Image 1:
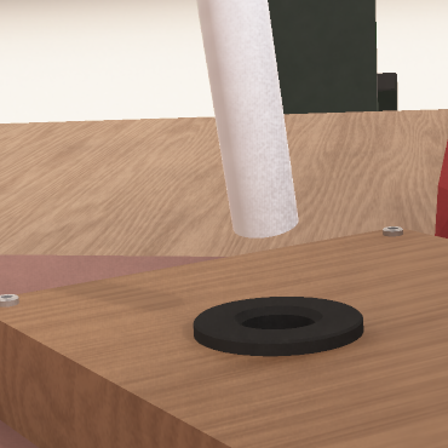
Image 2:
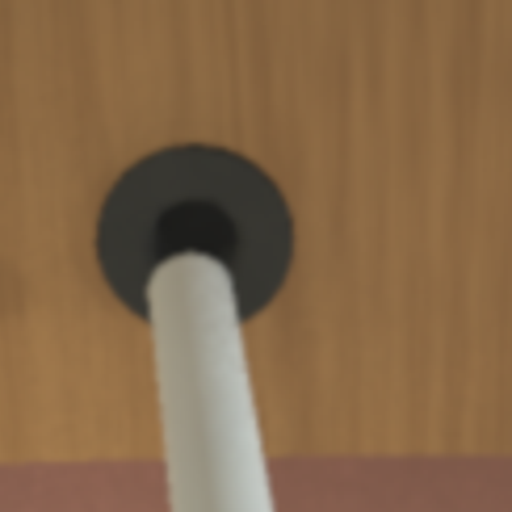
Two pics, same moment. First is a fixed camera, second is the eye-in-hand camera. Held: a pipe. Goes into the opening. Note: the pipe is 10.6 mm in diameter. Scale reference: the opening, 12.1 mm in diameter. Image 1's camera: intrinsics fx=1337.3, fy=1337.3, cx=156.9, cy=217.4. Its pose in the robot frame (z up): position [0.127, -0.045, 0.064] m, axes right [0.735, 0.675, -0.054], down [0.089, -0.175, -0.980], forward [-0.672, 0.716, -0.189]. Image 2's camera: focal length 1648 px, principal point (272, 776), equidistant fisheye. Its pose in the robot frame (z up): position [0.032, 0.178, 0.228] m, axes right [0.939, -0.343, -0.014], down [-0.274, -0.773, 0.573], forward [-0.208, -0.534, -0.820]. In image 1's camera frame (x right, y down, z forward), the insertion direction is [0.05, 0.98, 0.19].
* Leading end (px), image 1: (265, 224)
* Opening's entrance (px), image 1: (277, 317)
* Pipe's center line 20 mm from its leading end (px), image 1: (247, 106)
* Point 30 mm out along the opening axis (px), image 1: (270, 134)
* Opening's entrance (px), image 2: (194, 243)
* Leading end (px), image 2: (189, 290)
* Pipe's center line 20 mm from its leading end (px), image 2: (201, 370)
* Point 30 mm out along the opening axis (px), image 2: (180, 312)
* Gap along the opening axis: 15.8 mm
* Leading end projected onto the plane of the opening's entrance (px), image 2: (196, 255)
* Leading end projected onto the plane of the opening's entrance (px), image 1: (269, 319)

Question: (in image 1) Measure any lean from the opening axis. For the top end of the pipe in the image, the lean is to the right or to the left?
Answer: left

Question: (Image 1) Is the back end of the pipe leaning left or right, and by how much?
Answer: Left, 6°

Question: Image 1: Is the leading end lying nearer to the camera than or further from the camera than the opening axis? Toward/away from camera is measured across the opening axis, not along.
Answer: Nearer

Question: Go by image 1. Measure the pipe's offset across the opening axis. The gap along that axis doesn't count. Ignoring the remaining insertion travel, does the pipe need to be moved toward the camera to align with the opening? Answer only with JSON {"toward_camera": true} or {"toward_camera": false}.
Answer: {"toward_camera": false}

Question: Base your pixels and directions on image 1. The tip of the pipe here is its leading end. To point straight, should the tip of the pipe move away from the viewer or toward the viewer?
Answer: toward
